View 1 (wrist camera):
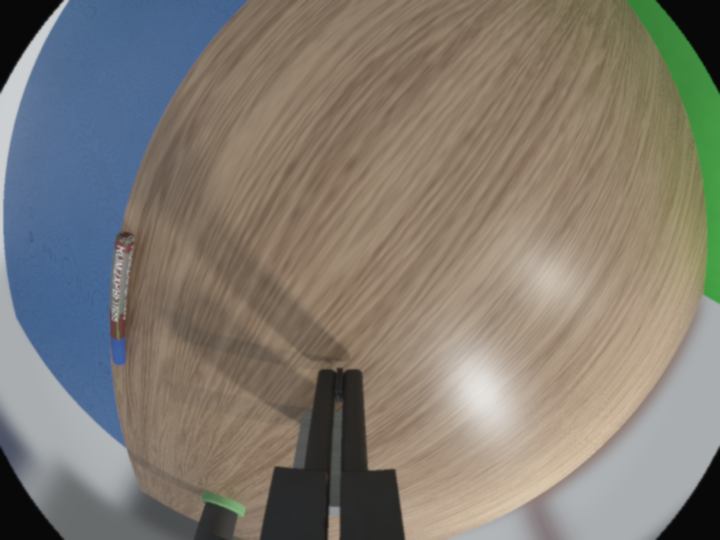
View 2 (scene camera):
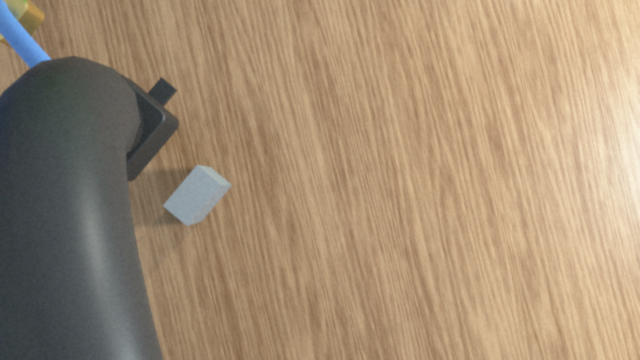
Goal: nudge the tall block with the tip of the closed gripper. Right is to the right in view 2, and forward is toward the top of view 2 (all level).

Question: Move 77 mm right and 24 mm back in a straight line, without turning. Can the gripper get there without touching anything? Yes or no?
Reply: No
